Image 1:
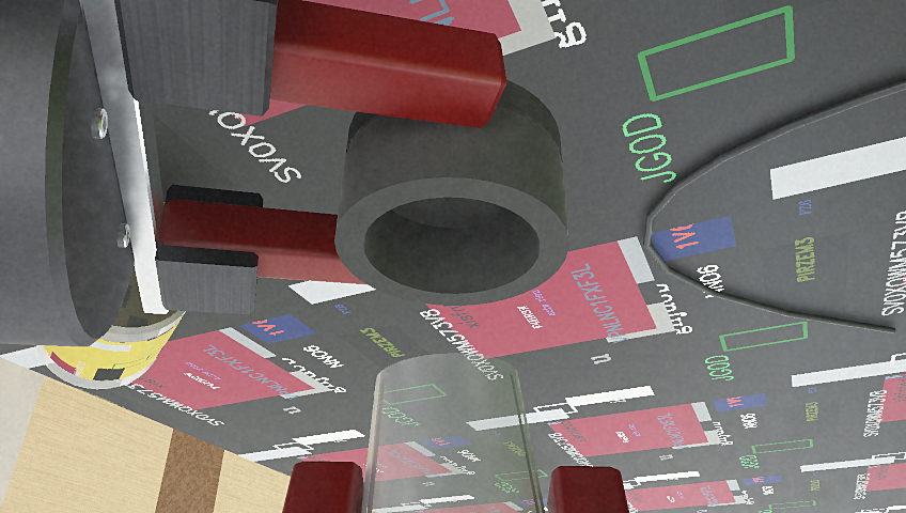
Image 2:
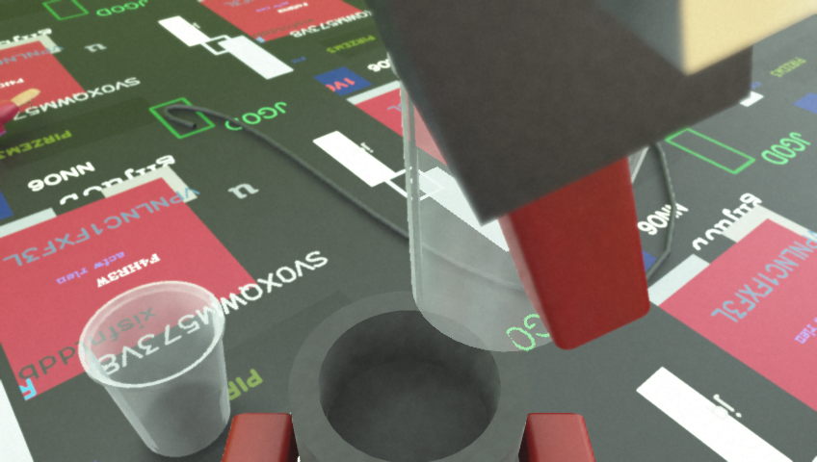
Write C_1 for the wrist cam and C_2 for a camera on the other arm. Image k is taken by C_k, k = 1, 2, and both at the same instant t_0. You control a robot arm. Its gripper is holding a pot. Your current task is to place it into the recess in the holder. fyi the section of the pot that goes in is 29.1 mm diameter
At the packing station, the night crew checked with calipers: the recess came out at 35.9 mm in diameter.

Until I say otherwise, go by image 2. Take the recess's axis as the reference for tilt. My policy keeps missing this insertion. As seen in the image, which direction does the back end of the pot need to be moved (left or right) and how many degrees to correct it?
Left, 2 degrees
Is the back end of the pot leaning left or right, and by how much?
Right, 2°
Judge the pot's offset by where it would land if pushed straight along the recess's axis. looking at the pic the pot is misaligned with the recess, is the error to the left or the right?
to the right
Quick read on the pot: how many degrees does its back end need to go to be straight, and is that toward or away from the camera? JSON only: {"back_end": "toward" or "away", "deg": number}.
{"back_end": "toward", "deg": 4}
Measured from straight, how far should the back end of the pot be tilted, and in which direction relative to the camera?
4°, toward the camera
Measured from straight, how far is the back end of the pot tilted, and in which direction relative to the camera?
4°, away from the camera
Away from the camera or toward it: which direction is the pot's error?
Away from the camera.
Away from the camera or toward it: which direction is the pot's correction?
Toward the camera.
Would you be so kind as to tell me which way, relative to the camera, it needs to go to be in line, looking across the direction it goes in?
Toward the camera
